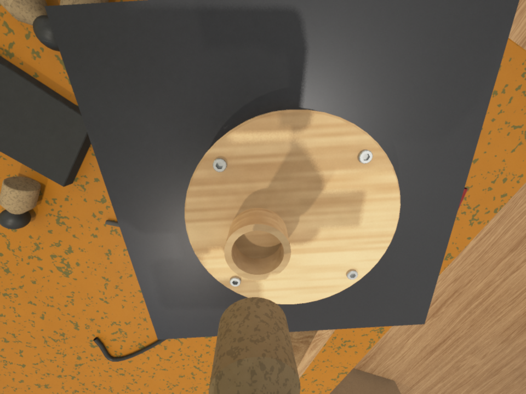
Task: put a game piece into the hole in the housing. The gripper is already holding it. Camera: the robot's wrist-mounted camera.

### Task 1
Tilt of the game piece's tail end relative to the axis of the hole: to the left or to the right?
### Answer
Right

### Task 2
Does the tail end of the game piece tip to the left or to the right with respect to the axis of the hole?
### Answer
Right

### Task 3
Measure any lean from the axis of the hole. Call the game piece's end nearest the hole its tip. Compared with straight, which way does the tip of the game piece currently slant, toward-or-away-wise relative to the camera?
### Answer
Away from the camera

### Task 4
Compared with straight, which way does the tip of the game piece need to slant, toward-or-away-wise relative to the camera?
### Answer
Toward the camera

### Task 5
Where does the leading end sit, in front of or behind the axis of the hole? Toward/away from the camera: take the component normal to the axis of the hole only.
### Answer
Behind

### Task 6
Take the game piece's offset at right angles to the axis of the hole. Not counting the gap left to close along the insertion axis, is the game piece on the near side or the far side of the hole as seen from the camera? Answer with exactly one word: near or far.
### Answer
far

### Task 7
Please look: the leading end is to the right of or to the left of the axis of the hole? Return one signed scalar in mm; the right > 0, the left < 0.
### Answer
-0.8

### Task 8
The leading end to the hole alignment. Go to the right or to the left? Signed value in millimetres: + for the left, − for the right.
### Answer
-0.8
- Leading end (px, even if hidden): [253, 324]
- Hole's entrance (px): [257, 253]
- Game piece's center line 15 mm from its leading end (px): [254, 370]
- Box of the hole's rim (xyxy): [231, 230, 283, 274]
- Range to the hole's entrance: 10.0 cm
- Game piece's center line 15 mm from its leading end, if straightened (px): [251, 374]
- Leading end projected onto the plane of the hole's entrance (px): [255, 268]
